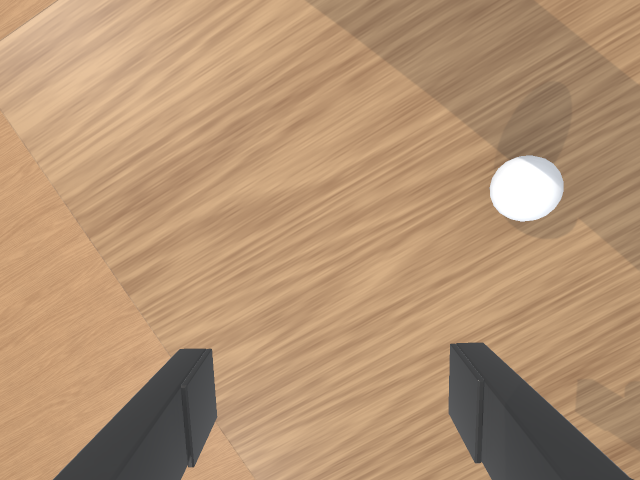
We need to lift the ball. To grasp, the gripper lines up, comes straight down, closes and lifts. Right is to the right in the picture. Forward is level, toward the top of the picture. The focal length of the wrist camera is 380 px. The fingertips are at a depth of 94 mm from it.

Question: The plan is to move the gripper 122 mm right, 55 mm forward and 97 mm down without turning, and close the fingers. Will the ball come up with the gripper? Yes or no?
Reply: No

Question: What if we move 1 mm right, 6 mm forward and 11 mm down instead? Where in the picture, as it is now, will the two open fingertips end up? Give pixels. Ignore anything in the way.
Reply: (229, 340) and (440, 335)

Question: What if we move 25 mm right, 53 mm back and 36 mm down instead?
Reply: (317, 467) and (478, 465)
